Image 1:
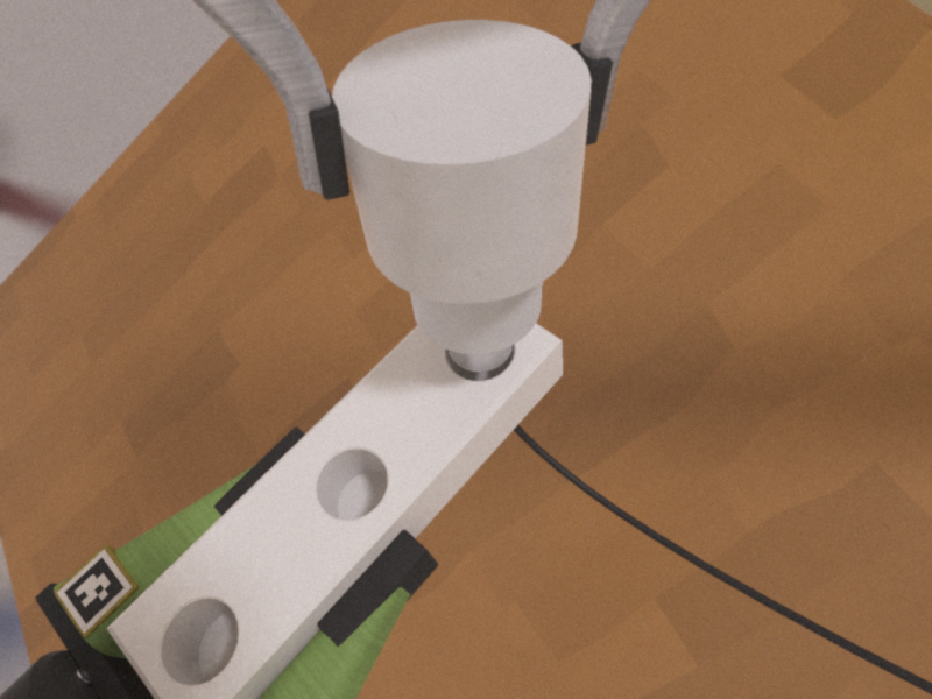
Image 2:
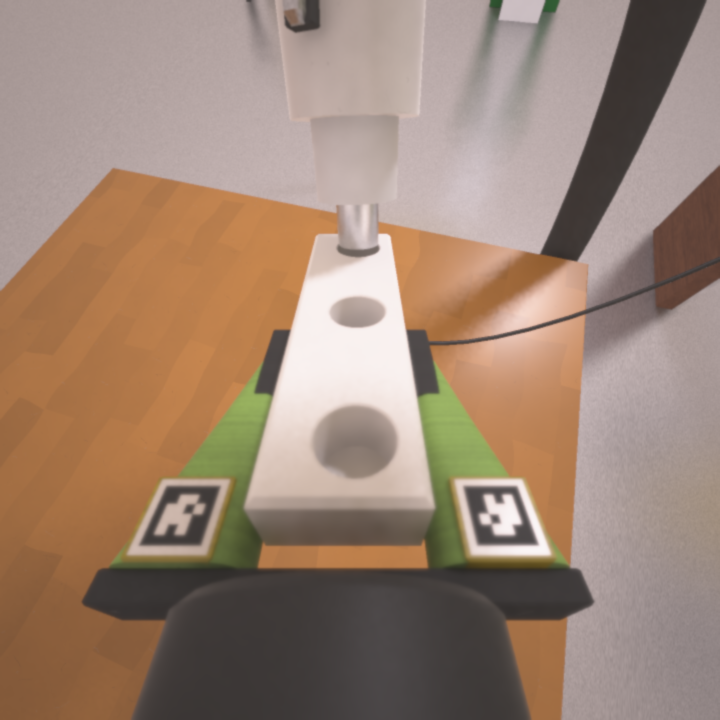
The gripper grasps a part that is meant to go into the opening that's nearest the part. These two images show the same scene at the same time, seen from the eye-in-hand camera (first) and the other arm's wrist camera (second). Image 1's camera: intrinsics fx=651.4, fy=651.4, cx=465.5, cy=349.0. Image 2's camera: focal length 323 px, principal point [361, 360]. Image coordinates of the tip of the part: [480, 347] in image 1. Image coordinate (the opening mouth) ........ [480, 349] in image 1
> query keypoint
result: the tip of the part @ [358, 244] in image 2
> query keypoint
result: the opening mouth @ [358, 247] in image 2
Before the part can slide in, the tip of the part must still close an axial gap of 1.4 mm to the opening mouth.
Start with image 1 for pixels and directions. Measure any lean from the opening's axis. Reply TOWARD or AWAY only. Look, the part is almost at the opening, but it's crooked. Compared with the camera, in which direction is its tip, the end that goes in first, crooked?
TOWARD
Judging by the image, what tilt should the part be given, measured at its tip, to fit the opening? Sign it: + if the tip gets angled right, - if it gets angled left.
6°
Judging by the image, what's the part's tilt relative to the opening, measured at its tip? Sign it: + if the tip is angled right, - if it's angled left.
-6°
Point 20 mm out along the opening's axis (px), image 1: [470, 311]
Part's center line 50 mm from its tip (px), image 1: [469, 209]
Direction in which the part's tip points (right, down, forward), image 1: [0.06, 0.60, 0.79]
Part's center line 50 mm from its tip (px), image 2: [354, 103]
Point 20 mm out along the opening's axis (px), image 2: [358, 200]
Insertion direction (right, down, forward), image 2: [0.00, 0.73, 0.68]
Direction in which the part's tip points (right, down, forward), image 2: [0.03, 0.82, 0.57]
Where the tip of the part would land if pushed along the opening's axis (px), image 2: [358, 247]
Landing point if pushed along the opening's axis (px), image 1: [480, 349]
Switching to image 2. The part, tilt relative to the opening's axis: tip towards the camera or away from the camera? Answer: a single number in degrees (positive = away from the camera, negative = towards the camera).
-8
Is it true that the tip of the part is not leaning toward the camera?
No
